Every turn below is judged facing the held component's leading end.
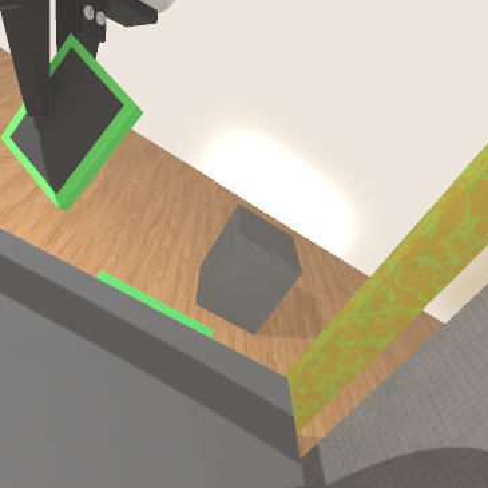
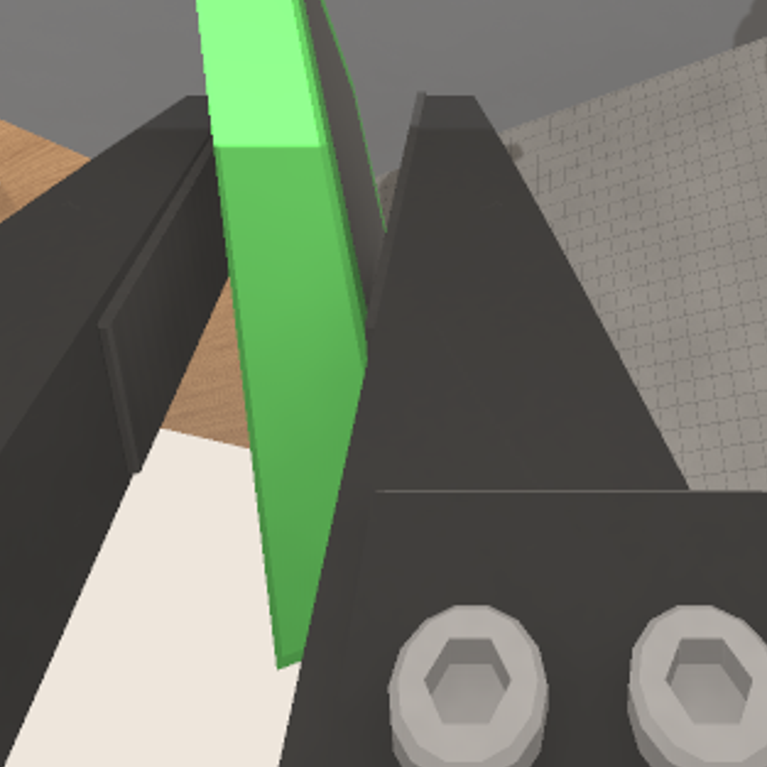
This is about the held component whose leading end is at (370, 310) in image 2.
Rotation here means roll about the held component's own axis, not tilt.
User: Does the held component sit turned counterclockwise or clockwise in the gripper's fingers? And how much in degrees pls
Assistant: Clockwise, 17.5 degrees
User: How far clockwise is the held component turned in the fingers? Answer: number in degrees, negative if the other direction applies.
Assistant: 17.5
